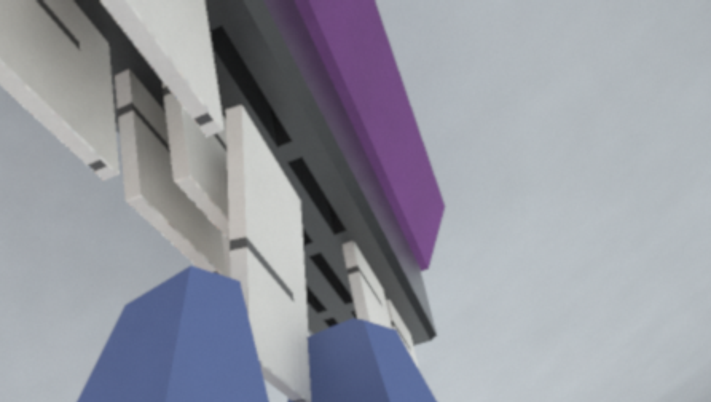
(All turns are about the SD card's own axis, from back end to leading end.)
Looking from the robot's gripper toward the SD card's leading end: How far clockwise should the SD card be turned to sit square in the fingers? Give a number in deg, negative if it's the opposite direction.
-28
